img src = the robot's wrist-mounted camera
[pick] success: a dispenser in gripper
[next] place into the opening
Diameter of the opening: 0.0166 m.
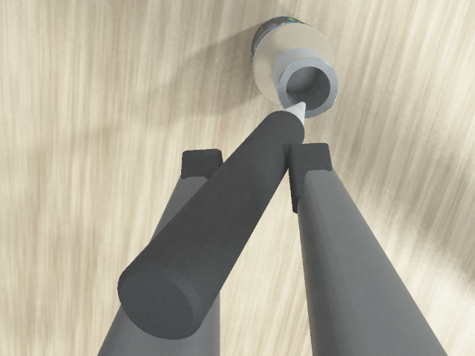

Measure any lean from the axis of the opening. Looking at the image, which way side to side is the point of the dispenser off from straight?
Right
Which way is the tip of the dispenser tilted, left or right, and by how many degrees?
Right, 17 degrees
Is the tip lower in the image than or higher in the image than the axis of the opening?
Lower
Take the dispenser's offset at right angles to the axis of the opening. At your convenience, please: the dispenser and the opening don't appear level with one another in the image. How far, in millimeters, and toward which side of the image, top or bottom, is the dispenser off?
Toward the bottom, 2.4 mm
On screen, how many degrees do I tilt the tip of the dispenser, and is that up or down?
2°, down
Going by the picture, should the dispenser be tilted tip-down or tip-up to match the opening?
tip-down
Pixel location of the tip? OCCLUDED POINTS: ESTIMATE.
[302, 104]
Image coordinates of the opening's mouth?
[308, 88]
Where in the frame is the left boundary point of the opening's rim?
[286, 88]
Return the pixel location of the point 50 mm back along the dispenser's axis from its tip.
[265, 155]
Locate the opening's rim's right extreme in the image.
[330, 89]
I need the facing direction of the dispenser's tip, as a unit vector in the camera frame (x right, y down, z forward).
[0.31, -0.39, 0.87]
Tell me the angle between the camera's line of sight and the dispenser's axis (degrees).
17 deg
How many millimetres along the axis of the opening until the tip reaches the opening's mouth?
Unclear when looking along the axis: roughly 10 to 28 mm. A side view would help.
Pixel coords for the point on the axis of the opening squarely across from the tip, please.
[314, 98]
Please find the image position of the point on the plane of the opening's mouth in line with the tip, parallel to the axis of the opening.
[297, 95]
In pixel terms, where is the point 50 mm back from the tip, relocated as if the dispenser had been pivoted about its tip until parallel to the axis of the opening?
[326, 152]
